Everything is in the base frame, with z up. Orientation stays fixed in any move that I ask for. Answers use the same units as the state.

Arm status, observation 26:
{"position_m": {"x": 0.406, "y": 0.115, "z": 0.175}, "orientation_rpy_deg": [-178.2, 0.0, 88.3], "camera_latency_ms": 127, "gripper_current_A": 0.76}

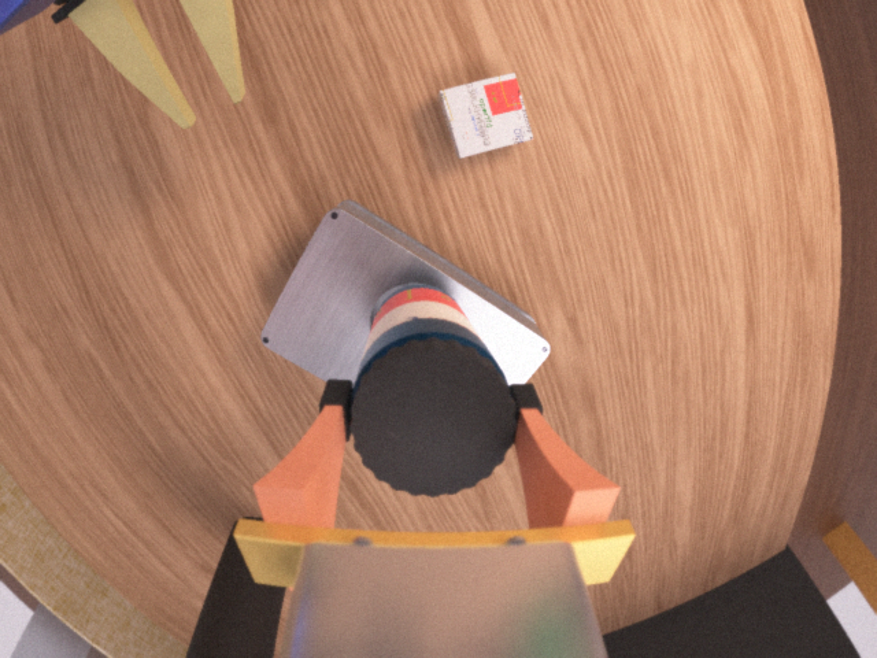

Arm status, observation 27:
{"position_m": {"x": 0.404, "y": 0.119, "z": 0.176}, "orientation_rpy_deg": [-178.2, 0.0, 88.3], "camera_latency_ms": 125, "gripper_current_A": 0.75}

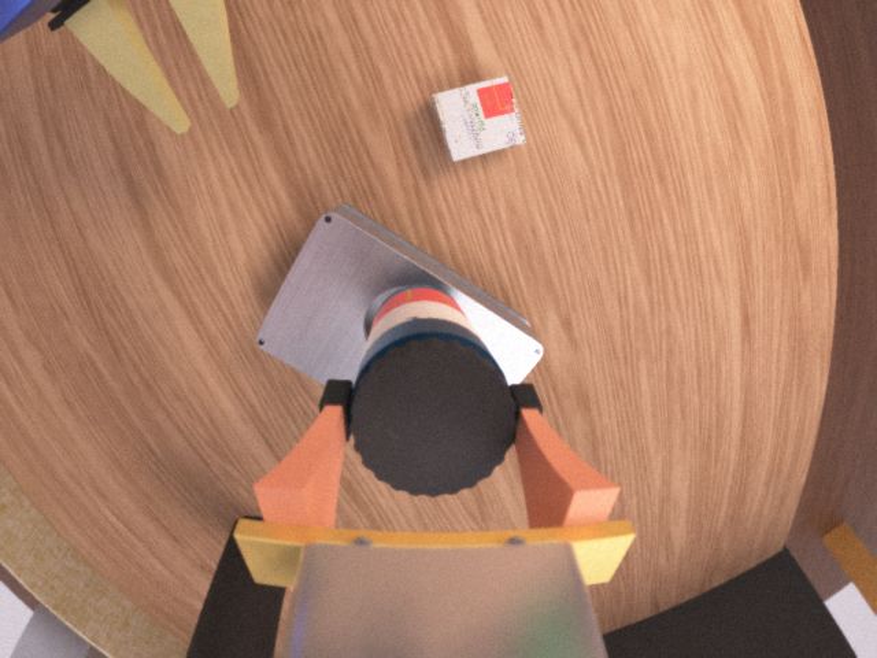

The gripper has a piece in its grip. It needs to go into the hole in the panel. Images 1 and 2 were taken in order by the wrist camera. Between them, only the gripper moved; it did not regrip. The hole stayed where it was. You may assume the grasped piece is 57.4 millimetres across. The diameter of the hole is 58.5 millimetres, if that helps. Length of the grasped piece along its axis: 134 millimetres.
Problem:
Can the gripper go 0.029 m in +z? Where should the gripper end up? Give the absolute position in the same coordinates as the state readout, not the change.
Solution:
{"x": 0.404, "y": 0.119, "z": 0.205}
